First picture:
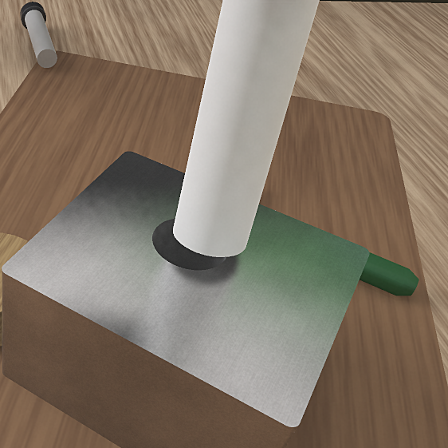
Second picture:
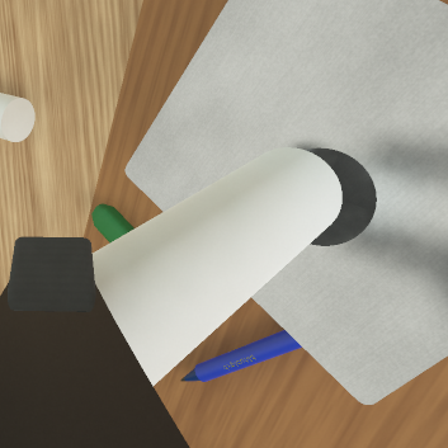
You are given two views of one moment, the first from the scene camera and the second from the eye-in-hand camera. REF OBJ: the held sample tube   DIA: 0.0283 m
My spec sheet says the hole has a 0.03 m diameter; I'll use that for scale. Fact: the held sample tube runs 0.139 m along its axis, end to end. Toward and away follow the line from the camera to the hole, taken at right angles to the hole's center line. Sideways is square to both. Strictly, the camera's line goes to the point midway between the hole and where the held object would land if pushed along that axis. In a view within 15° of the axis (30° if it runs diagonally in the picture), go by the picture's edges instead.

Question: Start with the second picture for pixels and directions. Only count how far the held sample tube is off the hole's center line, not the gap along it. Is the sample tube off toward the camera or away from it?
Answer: away
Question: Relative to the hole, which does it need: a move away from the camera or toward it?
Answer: toward
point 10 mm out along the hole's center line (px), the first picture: [195, 223]
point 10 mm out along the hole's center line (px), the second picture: [306, 202]
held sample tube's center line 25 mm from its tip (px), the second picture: [252, 220]
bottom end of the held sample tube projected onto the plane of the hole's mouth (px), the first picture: [206, 246]
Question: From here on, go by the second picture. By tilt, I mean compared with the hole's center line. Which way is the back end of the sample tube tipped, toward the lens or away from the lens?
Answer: Away from the lens
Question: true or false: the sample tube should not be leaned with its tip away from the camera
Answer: false
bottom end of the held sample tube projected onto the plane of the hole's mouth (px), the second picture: [297, 189]
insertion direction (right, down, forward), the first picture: [-0.07, 0.73, 0.68]
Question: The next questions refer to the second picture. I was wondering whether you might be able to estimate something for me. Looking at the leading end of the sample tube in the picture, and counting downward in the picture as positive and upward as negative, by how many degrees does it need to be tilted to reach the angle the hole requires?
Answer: +8°
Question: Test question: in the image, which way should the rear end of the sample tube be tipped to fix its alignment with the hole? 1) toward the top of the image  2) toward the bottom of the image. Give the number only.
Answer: 1
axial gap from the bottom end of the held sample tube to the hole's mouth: 4.3 mm
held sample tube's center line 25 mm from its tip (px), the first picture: [223, 180]
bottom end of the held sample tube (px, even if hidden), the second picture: [292, 191]
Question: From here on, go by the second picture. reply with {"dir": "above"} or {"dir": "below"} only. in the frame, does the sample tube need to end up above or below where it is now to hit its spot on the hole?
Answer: {"dir": "below"}
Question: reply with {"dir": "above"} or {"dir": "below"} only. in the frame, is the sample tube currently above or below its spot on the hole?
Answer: {"dir": "above"}
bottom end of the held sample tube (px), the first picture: [208, 238]
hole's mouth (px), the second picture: [318, 197]
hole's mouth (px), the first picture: [190, 242]
